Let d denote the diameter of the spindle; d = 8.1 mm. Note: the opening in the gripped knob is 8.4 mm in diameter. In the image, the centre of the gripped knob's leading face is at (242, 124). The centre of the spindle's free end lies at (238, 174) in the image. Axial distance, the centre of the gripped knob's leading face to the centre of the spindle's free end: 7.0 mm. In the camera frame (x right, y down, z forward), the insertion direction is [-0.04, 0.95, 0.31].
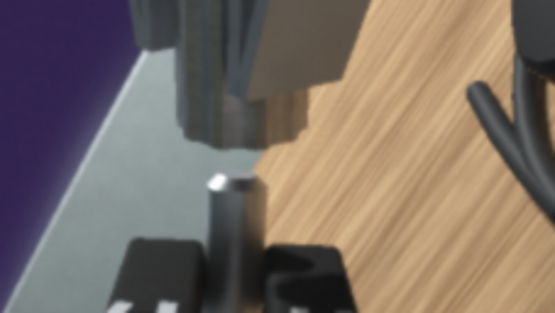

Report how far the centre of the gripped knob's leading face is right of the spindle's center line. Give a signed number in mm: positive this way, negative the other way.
0.3

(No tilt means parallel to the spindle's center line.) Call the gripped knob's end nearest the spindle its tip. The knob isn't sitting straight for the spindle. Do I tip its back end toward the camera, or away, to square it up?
Away
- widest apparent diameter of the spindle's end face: 39 px
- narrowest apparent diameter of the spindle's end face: 9 px
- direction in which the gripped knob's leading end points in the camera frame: [0.01, 0.85, 0.52]
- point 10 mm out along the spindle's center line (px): (241, 98)
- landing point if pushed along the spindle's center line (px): (240, 177)

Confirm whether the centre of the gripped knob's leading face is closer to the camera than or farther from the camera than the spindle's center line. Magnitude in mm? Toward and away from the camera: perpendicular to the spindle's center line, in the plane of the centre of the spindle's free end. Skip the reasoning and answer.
closer, 1.8 mm

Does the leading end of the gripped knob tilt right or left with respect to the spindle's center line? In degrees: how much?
right, 2.5°

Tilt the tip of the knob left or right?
Left
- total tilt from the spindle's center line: 13.4°
